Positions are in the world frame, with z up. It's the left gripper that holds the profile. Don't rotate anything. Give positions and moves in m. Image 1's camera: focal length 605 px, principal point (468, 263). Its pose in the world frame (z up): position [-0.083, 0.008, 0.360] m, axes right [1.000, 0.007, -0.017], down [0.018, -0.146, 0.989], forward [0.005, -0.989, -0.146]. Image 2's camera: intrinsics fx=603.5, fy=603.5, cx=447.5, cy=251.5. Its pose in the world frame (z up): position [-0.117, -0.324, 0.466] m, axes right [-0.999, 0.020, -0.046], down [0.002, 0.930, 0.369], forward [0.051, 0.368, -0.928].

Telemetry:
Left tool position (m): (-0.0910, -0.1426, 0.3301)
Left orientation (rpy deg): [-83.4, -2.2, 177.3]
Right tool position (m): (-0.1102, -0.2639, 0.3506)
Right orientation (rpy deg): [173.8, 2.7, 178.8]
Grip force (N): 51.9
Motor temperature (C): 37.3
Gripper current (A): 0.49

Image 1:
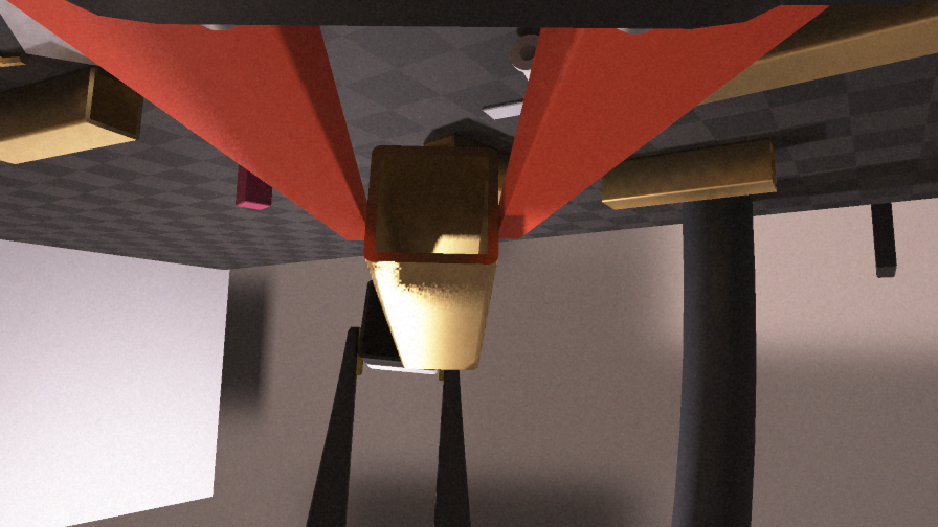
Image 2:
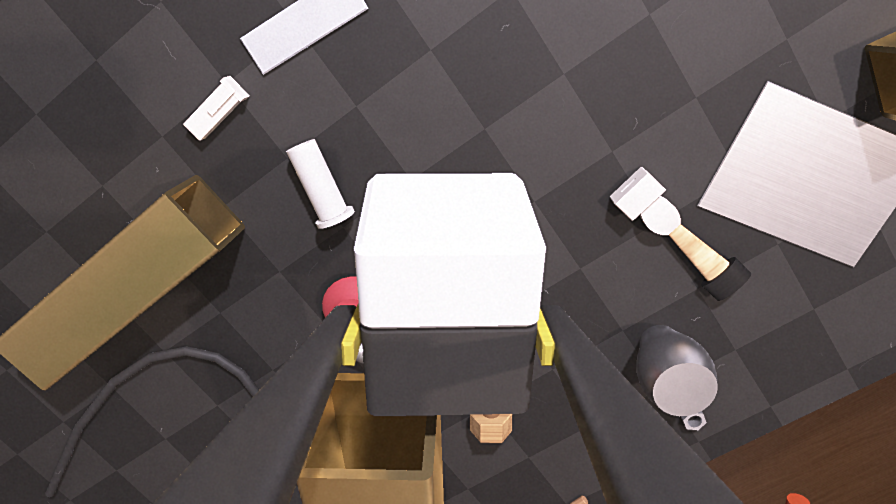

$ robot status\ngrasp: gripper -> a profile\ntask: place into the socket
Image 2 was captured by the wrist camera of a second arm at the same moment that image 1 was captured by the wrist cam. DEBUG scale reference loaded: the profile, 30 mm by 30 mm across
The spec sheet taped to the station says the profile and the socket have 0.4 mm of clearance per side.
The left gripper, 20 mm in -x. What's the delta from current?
(-0.0200, 0.0000, 0.0000)
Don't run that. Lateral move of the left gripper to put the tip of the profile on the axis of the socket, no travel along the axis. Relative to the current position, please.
(-0.0169, -0.0004, -0.0067)
